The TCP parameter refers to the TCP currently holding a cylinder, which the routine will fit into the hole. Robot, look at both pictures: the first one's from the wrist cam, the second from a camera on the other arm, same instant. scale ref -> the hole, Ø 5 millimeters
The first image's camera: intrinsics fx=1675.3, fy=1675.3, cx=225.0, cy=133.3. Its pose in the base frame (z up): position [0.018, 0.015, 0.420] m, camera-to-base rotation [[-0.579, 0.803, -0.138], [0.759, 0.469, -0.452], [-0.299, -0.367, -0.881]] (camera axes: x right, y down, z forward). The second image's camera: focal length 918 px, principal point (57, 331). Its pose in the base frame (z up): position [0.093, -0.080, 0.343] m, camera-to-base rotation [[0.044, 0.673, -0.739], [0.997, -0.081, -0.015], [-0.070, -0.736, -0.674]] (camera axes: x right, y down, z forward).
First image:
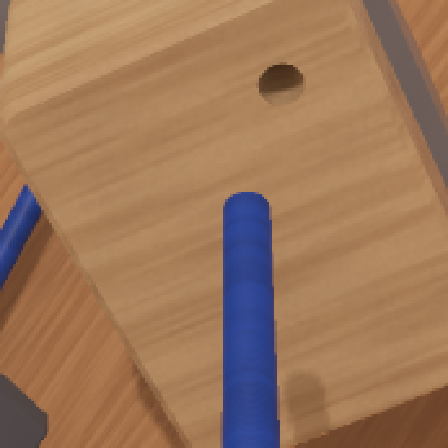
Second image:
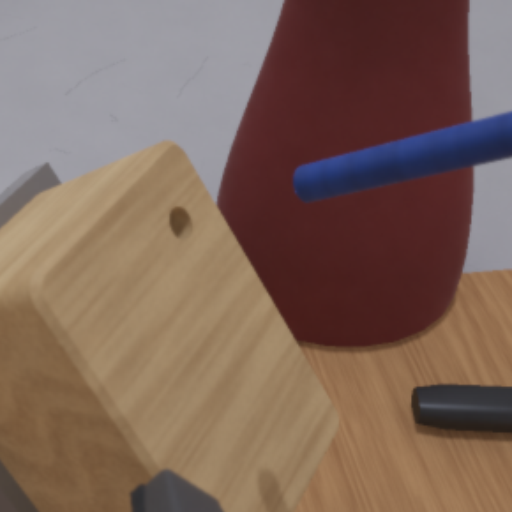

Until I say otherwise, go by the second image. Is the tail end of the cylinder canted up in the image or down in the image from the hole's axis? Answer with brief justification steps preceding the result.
Tip at (303, 184)
20 mm back along its center line: (464, 145)
If it were straight, that would be at (467, 131)
The difference has a component of 13.1 px down in the image
At about 9.72 px/mm, that's 13.1 / 9.72 = 1.3 mm
Its tail end leans asin(1.3 / 20) = 4° that way, so its tip points up in the image
Answer: Down
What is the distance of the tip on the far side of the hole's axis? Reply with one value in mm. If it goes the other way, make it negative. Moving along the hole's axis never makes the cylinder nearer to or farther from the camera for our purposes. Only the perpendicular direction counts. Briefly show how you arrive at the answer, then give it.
The second image: tip at (303, 184), hole at (181, 223)
The first image: tip at (246, 208), hole at (281, 84)
Let g be the gap along the axis, d the offset away from the second image's camera, and s the offset downward in the second image
s ≈ 0.2 mm
In the second image it looks 15.1 mm out along the axis: 0.78 g + 0.63 d = 15.1
In the first image it looks -5.5 mm across the axis (right is positive): 0.99 d - 0.14 s = -5.5
Solving: g = 23.8 mm, d = -5.5 mm
Answer: -5.5
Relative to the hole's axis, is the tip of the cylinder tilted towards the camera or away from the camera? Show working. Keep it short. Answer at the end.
If it were straight, the cylinder would be seen about 59° from end-on
It's seen about 55° from end-on
Its tail end leans 59 - 55 = 4° towards the camera, so its tip points away from the camera
Answer: Away
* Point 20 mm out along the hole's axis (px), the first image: (301, 181)
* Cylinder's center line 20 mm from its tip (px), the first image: (249, 349)
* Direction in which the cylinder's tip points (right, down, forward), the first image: [0.00, -0.55, 0.84]
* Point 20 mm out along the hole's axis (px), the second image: (299, 184)
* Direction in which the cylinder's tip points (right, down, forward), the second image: [-0.62, 0.07, 0.78]
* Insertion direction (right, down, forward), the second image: [-0.65, 0.16, 0.74]
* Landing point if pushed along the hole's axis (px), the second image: (157, 232)
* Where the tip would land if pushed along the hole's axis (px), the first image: (229, 90)
